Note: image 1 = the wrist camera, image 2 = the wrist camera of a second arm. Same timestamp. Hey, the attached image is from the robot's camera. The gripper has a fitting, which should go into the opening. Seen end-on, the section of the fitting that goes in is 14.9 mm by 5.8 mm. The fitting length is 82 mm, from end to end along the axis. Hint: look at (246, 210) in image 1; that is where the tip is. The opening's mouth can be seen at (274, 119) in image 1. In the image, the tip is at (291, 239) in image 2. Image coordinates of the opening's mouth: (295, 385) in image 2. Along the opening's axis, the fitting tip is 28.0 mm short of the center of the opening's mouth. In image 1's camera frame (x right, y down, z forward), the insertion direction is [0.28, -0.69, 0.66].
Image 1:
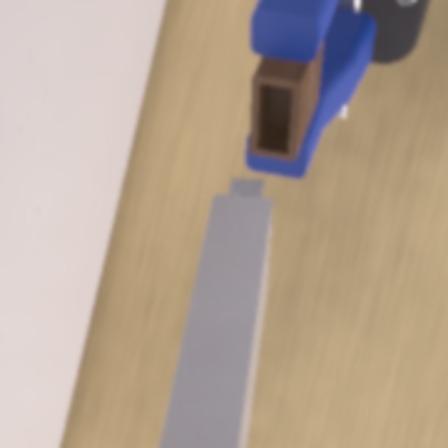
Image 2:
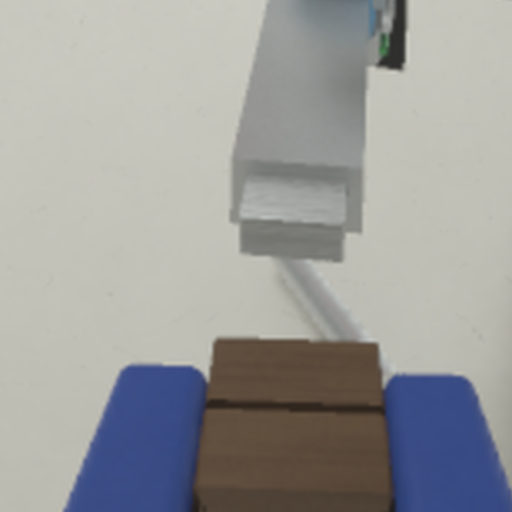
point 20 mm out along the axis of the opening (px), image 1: (249, 178)
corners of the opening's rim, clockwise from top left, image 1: (259, 83), (293, 88), (288, 154), (256, 149)
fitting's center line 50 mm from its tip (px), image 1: (213, 408)
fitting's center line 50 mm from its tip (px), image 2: (314, 55)
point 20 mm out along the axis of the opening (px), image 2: (297, 284)
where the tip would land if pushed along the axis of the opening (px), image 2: (286, 370)
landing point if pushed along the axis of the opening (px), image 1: (281, 125)
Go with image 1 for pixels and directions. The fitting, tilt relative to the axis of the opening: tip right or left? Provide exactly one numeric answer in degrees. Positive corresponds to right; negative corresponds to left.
-7
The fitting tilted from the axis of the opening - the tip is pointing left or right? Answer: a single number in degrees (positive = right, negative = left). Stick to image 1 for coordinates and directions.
-7
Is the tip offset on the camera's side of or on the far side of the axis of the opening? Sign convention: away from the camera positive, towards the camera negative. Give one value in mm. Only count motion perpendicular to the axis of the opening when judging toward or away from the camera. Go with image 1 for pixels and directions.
0.6
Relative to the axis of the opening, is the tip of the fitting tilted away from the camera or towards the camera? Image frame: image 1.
away
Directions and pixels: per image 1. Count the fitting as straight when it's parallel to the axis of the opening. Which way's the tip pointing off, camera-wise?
Away from the camera.
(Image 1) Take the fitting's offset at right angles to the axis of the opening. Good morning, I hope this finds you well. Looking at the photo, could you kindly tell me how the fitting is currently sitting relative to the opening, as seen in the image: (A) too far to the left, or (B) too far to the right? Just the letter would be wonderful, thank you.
B
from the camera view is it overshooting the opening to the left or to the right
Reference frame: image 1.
to the right
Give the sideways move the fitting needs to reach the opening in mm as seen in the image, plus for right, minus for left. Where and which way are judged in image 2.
+1.0 mm
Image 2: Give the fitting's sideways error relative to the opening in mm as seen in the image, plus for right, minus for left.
-1.0 mm
